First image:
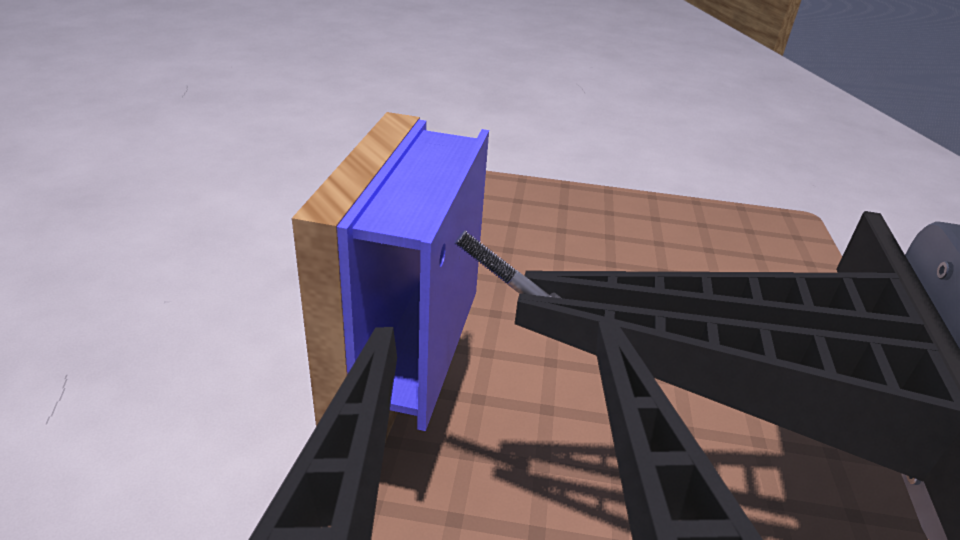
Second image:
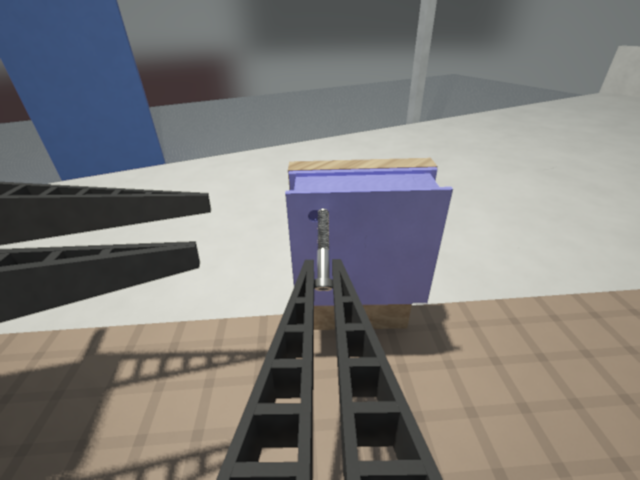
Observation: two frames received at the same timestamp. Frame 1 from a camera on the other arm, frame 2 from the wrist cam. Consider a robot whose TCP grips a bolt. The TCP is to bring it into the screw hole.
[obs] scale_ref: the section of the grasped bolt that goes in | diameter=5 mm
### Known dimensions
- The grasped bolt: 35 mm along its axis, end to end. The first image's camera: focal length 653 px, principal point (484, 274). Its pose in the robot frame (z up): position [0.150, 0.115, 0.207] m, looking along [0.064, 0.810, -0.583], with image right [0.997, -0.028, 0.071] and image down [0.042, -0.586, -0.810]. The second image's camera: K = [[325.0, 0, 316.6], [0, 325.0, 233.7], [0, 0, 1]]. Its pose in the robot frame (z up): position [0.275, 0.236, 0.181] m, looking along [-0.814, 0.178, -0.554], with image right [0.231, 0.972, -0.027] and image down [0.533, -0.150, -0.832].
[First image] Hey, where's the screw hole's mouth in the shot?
(442, 255)

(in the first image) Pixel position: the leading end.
(459, 236)

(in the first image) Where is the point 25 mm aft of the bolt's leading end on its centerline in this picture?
(529, 290)

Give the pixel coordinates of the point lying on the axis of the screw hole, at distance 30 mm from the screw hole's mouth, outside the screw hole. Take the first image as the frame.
(551, 274)

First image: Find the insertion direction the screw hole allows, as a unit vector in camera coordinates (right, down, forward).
[-0.98, -0.18, 0.12]

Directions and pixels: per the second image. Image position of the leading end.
(323, 211)

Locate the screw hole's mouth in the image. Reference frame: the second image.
(315, 216)

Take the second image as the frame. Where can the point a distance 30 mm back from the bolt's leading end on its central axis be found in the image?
(323, 277)

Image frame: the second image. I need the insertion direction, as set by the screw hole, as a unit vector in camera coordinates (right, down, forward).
[0.00, -0.55, 0.83]

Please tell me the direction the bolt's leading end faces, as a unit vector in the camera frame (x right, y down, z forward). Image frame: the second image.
[0.01, -0.91, 0.40]

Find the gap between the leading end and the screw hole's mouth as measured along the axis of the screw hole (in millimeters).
4 mm

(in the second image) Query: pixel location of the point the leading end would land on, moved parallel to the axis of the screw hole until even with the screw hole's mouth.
(323, 207)

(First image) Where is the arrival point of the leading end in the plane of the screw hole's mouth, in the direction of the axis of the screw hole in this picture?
(446, 234)

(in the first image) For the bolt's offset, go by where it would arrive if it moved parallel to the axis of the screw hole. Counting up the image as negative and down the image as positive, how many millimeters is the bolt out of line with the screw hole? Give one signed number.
-6 mm

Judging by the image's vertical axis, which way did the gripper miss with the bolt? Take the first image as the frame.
Up

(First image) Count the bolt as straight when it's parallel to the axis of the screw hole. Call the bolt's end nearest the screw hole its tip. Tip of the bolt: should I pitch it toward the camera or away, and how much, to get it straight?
Away, 18.5°

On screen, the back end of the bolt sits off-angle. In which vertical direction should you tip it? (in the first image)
Up

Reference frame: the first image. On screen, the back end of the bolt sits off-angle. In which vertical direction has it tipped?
Down

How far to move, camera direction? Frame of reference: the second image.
4 mm away from the camera.

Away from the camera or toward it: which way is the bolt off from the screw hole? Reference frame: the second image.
toward
